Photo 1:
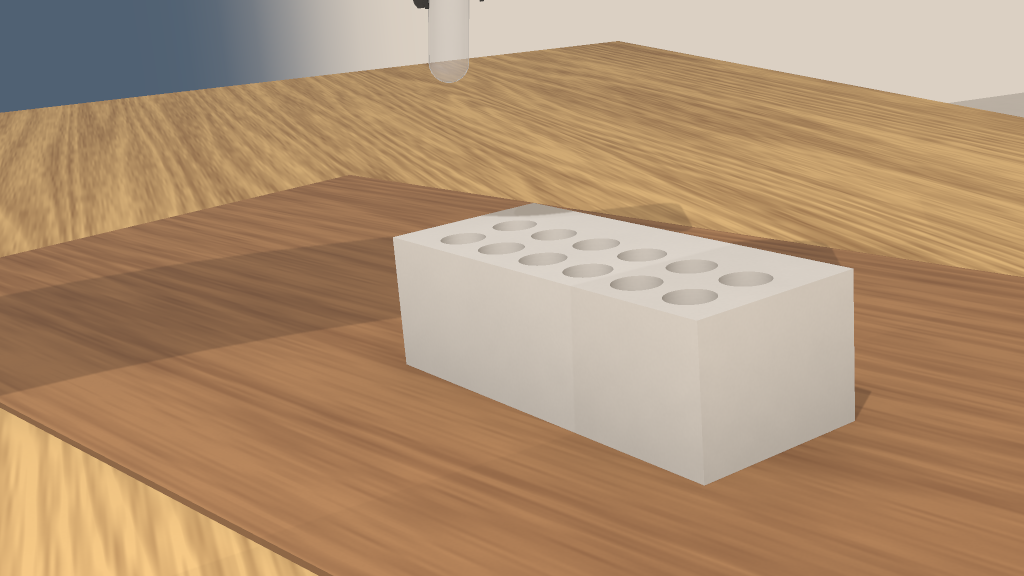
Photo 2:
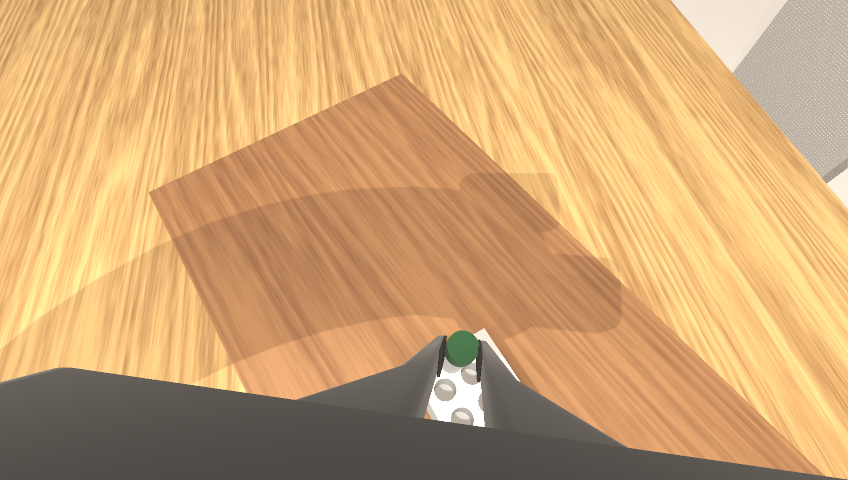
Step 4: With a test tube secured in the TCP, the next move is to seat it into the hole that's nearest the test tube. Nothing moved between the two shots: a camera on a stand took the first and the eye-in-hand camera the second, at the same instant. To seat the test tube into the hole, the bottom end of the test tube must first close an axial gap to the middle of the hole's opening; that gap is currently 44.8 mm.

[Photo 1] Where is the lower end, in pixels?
(448, 82)

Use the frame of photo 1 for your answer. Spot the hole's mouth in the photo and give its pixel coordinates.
(463, 238)

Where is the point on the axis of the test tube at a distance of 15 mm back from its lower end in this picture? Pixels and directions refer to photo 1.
(448, 28)

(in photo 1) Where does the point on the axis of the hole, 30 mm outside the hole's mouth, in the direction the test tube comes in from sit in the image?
(453, 136)

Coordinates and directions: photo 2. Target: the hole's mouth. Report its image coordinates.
(445, 389)

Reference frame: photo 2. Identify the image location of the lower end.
(449, 363)

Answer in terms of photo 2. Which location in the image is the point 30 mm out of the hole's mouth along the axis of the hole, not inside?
(447, 378)

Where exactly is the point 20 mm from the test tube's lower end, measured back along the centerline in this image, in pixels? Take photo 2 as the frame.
(456, 355)

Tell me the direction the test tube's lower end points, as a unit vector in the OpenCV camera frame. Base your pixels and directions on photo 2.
[-0.09, 0.44, 0.89]

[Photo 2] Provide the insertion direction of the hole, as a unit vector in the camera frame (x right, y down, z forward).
[0.00, 0.50, 0.86]

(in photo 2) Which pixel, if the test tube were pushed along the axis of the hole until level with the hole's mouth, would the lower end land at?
(445, 382)

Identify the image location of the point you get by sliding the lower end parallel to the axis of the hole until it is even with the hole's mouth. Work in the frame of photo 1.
(463, 235)

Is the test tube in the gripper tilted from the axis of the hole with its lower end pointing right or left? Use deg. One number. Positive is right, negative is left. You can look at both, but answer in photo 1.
-5

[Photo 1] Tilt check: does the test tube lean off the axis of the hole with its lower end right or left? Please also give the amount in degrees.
left, 5°

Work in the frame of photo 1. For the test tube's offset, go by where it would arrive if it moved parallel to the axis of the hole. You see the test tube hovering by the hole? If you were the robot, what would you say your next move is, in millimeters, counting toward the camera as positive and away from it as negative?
+4.3 mm

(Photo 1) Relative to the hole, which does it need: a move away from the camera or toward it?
toward

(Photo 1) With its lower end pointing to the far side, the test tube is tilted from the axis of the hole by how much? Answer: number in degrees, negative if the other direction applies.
4

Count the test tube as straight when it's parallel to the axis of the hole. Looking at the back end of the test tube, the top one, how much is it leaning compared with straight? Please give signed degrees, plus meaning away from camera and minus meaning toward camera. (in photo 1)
-4°
